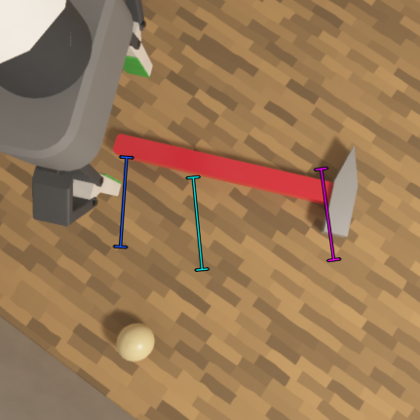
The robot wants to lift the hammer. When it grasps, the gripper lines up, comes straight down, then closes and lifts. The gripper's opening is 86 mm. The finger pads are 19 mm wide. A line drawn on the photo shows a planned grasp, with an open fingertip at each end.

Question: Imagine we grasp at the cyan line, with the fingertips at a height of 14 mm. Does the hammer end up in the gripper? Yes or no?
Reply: No
